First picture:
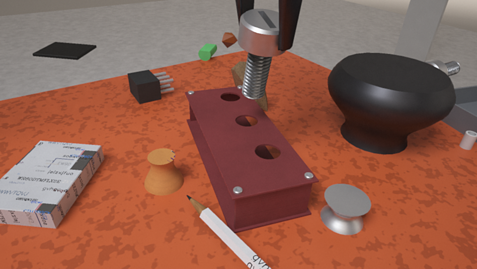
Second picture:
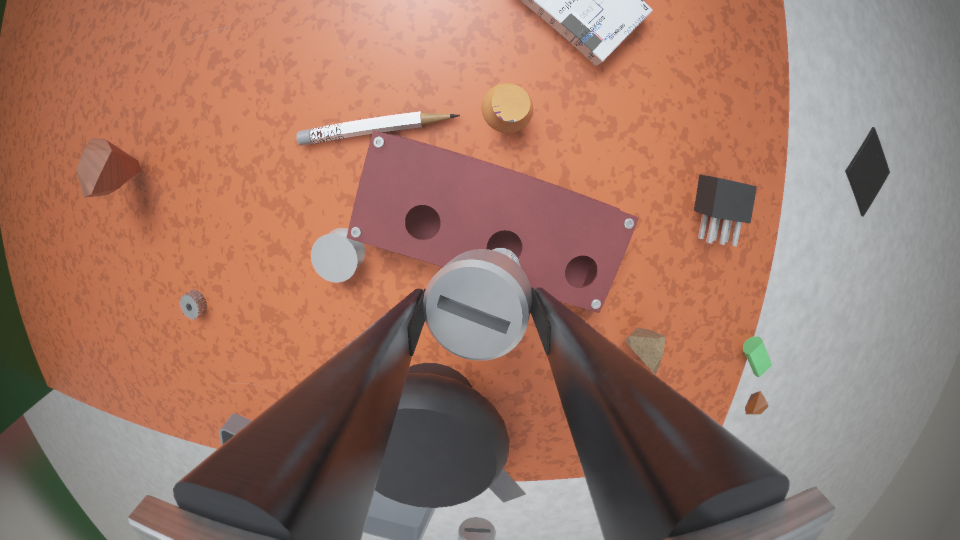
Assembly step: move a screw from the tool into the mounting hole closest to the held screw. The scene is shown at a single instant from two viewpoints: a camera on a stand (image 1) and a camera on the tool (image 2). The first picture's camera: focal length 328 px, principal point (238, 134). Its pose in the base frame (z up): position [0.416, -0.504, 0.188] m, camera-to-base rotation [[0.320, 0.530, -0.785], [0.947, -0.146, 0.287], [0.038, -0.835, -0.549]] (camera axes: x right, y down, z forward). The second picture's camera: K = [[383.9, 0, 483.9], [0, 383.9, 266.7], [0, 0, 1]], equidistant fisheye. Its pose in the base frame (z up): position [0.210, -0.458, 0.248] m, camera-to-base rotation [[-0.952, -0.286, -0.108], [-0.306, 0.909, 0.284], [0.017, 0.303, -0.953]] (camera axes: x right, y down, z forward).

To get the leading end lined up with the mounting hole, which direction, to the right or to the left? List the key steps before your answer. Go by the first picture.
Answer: Leading end at (252, 93), mounting hole at (246, 120)
Gap along the axis ≈ 28.4 mm
Pushed straight in, it lands at (251, 121)
Its miss has a component of 4.4 px to the right
Scale that way ≈ 1.1 px/mm
Offset = 4.4 / 1.1 = 4.0 mm
Answer: Left

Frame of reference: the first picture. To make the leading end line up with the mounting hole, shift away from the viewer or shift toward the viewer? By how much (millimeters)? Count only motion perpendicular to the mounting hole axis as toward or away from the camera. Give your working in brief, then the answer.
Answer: The first picture: leading end at (252, 93), mounting hole at (246, 120)
The second picture: leading end at (501, 266), mounting hole at (504, 247)
Let g be the gap along the axis, d the offset away from the first picture's camera, and s the offset to the right in the first picture
s ≈ 4.0 mm
In the first picture it looks 23.8 mm out along the axis: 0.86 g + 0.51 d = 23.8
In the second picture it looks 8.8 mm out along the axis: 0.26 g + 0.79 d + 0.55 s = 8.8
Solving: g = 28.2 mm, d = -0.9 mm
Answer: Away, 0.9 mm

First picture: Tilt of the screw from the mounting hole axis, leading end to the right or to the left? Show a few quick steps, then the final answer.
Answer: Leading end at (252, 93)
50 mm back along its center line: (262, 40)
If it were straight, that would be at (256, 34)
The difference has a component of 6.1 px to the right
At about 1.31 px/mm, that's 6.1 / 1.31 = 4.7 mm
Its tail end leans asin(4.7 / 50) = 5° that way, so its leading end points to the left
Answer: Left

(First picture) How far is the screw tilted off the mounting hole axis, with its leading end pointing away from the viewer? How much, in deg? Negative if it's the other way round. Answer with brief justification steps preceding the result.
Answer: If it were straight, the screw would be seen about 64° from end-on
It's seen about 53° from end-on
Its tail end leans 64 - 53 = 11° toward the viewer, so its leading end points away from the viewer
Answer: 11

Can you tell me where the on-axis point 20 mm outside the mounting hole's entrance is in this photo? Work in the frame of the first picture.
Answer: (247, 100)

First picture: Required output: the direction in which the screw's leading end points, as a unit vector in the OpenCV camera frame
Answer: [-0.12, 0.71, 0.70]

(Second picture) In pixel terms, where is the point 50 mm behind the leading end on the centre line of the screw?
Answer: (482, 298)

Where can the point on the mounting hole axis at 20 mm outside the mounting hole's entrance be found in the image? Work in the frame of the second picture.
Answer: (507, 257)

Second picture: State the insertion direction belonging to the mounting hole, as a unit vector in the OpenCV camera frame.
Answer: [-0.02, -0.30, 0.95]

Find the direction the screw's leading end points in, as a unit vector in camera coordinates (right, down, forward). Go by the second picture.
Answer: [0.19, -0.25, 0.95]

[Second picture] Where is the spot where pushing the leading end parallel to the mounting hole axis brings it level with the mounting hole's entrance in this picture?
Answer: (498, 251)
